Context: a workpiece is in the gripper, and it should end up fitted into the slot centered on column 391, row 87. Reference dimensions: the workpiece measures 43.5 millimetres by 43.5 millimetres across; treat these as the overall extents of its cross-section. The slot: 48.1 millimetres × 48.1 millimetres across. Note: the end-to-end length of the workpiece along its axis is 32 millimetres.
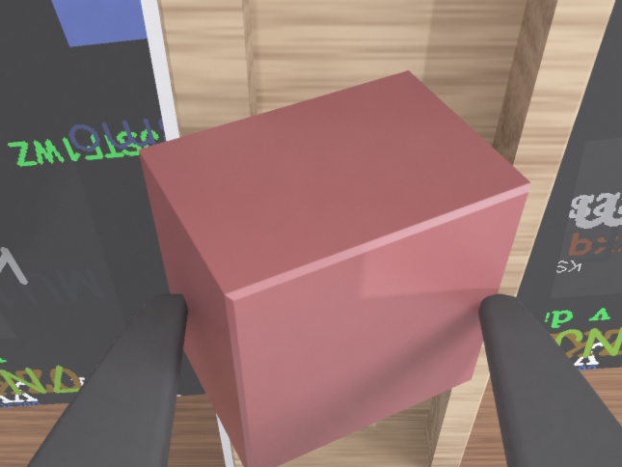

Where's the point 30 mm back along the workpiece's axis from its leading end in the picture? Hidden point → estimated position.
(372, 341)
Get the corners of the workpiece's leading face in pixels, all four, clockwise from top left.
(142, 149), (401, 73), (380, 265), (183, 340)
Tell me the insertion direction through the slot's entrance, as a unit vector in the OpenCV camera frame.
[0.00, -0.79, 0.62]
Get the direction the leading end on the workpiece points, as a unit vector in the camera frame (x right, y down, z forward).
[-0.46, -0.70, 0.55]
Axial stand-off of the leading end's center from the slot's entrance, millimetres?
16.5 mm
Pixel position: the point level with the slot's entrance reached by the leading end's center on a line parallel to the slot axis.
(285, 157)
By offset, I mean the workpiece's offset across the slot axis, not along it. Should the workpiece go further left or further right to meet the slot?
right
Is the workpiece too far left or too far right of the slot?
left
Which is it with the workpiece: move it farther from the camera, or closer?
Move it closer to the camera, 13.2 mm.
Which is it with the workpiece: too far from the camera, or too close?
Too far from the camera, 13.2 mm.
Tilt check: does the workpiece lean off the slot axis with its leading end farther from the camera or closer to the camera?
closer
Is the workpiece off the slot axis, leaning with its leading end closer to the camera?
yes
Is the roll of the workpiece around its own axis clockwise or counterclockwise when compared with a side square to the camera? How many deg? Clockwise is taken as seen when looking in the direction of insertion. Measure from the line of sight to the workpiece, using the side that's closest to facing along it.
clockwise, 25 degrees
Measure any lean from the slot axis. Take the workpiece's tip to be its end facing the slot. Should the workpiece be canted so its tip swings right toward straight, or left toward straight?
Right
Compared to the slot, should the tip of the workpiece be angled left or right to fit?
Right.
